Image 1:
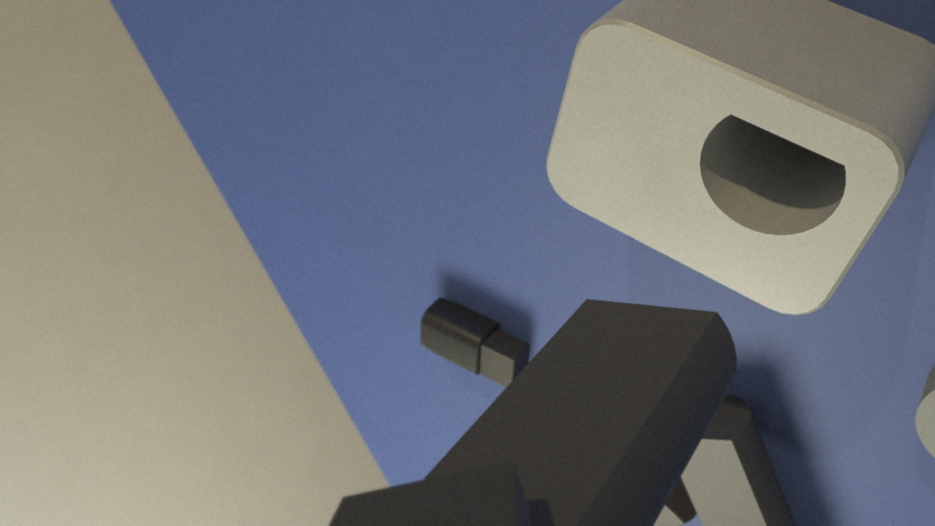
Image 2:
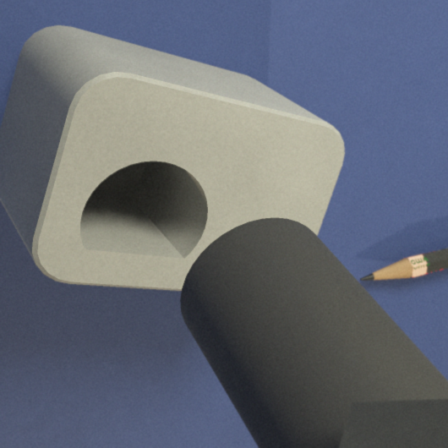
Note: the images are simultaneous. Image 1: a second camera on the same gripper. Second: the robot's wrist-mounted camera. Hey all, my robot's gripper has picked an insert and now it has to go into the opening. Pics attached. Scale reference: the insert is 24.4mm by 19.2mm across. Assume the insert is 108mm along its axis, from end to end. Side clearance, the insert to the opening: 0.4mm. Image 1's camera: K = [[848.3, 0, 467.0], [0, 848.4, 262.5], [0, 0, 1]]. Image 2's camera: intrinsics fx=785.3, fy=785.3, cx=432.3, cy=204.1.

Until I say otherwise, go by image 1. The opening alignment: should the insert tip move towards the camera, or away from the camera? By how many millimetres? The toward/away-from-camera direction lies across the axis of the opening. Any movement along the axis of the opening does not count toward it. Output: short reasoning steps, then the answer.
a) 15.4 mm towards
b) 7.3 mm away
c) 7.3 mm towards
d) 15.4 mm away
Image 1: tip at (654, 346), opening at (769, 173)
Image 2: tip at (256, 284), opening at (147, 220)
Let g be the gap along the axis, d the offset away from image 1's camera, and s the offset to the right in image 1
s ≈ 0.2 mm
In image 1 it looks 29.7 mm out along the axis: 0.54 g + 0.84 d = 29.7
In image 2 it looks 18.3 mm out along the axis: 0.5 g - 0.46 d - 0.73 s = 18.3
Solving: g = 43.6 mm, d = 7.3 mm
Final answer: c
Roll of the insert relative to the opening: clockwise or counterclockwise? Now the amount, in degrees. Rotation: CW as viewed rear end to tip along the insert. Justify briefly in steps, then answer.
Across its tip, its midline runs from (580, 336) to (736, 356)
Matched to the opening, that would run from (583, 306) to (729, 388)
So it's rolled about 28° counterclockwise
Final answer: Counterclockwise, 28 degrees
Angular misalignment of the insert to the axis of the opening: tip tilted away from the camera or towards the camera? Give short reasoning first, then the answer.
If it were straight, the insert would be seen about 46° from end-on
It's seen about 39° from end-on
Its rear end leans 46 - 39 = 7° towards the camera, so its tip points away from the camera
Final answer: Away
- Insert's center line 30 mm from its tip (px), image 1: (563, 471)
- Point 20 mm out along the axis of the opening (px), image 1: (730, 230)
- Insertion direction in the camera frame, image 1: [0.54, -0.53, 0.65]
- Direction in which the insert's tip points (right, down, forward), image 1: [0.53, -0.44, 0.72]
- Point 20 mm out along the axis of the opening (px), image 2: (184, 263)
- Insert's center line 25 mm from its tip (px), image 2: (330, 384)
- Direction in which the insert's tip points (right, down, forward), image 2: [-0.56, -0.48, 0.68]
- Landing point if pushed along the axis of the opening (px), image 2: (160, 186)
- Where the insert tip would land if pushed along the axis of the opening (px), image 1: (750, 203)
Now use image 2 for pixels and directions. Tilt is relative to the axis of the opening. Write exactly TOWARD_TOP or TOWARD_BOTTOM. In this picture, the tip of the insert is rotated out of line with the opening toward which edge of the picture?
TOWARD_TOP
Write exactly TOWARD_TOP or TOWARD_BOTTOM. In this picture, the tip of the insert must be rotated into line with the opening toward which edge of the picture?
TOWARD_BOTTOM
